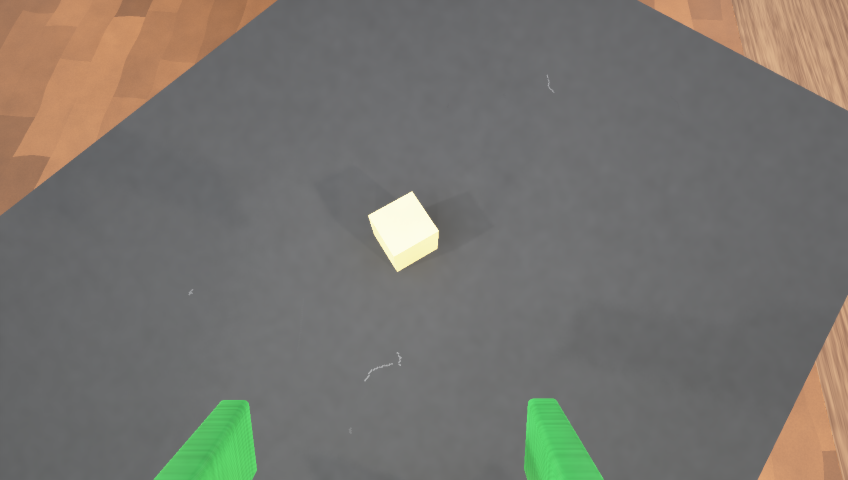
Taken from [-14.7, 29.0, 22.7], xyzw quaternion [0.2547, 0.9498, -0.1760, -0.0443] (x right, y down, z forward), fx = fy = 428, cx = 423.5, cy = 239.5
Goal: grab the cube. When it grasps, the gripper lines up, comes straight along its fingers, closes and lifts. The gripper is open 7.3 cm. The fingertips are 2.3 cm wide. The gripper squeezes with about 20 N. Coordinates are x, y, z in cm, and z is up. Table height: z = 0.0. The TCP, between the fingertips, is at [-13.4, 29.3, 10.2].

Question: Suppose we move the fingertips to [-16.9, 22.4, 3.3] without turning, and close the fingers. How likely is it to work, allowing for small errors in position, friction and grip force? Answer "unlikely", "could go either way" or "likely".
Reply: unlikely

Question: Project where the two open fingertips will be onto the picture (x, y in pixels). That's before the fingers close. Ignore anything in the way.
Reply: [321, 251] and [472, 250]

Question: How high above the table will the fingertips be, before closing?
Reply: 3.3 cm

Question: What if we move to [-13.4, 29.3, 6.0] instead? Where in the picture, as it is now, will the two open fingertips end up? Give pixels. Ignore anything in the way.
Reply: [297, 428] and [500, 427]
